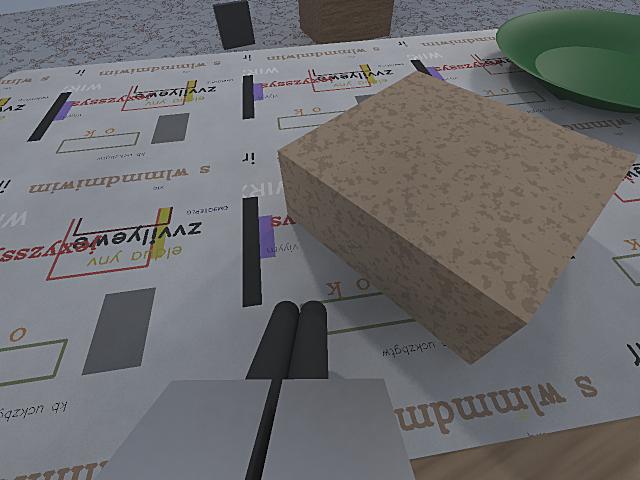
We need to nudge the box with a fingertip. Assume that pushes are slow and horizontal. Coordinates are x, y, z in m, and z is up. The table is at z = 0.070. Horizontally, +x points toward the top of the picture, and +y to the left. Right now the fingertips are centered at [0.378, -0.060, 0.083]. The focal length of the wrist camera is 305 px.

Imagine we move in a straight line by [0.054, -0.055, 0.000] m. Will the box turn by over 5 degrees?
No.
